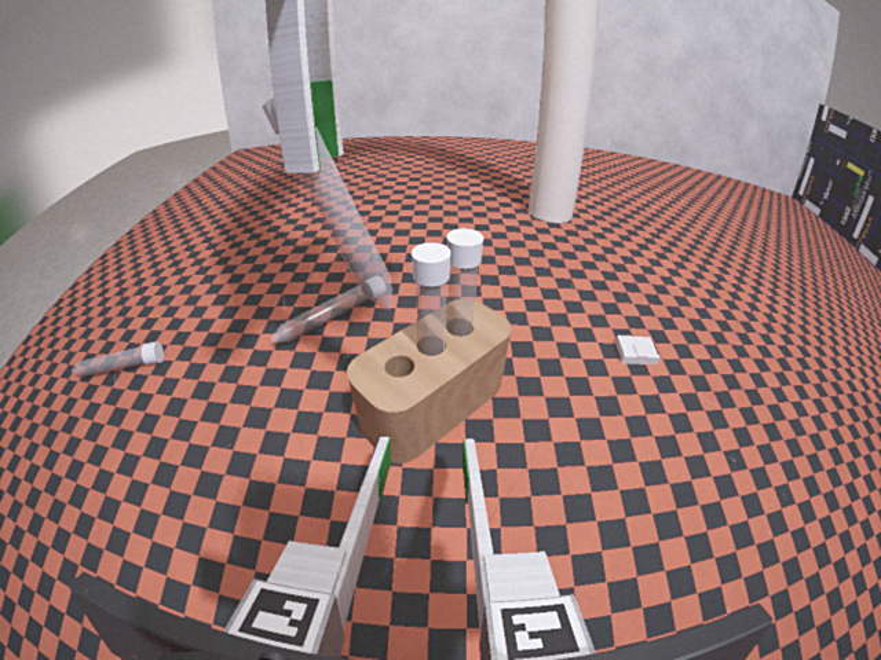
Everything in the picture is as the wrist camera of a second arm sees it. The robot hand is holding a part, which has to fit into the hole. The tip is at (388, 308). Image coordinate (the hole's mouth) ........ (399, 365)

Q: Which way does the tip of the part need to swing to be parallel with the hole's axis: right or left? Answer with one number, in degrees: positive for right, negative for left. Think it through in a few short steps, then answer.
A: Tip at (388, 308)
50 mm back along its center line: (324, 184)
If it were straight, that would be at (378, 176)
The difference has a component of 57.5 px left
At about 3.2 px/mm, that's 57.5 / 3.2 = 18.0 mm
Its tail end leans asin(18.0 / 50) = 21° that way, so its tip points right
Answer: -21
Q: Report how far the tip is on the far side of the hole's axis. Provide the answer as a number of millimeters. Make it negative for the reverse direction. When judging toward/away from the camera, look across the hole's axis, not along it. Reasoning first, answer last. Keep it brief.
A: Tip at (388, 308), hole at (399, 365)
Gap along the axis ≈ 29.1 mm
Pushed straight in, it lands at (394, 362)
Its miss has a component of 3.0 px farther from the camera
Scale that way ≈ 1.74 px/mm
Offset = 3.0 / 1.74 = 1.7 mm
Answer: +1.7
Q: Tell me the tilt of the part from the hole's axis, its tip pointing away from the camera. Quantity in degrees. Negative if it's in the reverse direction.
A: -13
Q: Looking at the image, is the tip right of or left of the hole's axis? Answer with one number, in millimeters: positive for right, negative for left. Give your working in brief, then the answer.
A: Tip at (388, 308), hole at (399, 365)
Gap along the axis ≈ 29.1 mm
Pushed straight in, it lands at (394, 362)
Its miss has a component of 5.2 px left
Scale that way ≈ 2.41 px/mm
Offset = 5.2 / 2.41 = 2.2 mm
Answer: -2.2
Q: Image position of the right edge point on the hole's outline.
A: (414, 364)
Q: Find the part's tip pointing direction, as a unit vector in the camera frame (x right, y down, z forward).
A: [0.37, 0.78, 0.50]
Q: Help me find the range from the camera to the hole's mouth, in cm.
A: 16.1 cm
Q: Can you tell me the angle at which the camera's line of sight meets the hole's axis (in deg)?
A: 43°
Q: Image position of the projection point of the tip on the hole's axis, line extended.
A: (394, 310)
